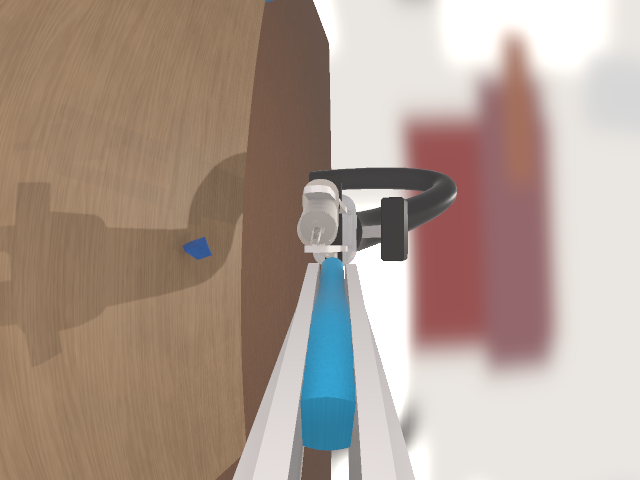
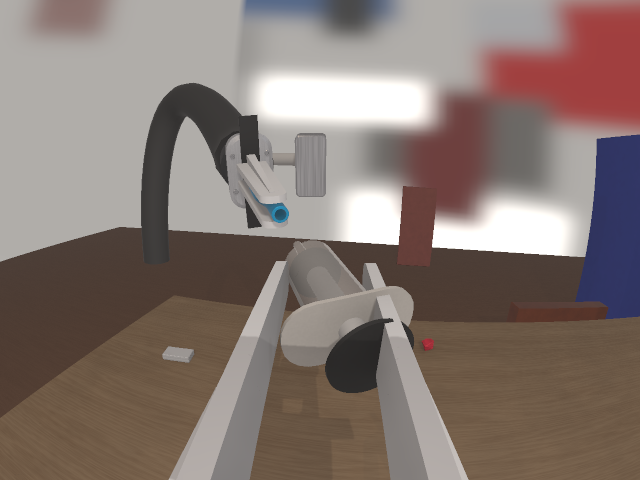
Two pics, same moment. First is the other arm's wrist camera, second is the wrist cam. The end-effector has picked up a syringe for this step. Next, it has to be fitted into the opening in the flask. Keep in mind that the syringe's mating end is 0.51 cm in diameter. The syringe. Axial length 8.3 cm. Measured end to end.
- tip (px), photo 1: [314, 242]
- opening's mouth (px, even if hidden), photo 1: [332, 267]
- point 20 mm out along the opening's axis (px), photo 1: [332, 251]
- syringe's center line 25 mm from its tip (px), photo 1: [317, 228]
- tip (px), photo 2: [297, 244]
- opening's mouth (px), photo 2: [280, 214]
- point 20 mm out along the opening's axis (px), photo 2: [288, 227]
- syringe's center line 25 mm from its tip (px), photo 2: [311, 267]
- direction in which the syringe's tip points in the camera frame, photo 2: [-0.31, -0.38, 0.87]
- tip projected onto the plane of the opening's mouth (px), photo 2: [287, 229]
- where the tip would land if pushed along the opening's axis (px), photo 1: [311, 259]
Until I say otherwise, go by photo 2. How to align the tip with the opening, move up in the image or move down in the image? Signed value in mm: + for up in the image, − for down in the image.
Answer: 9.0
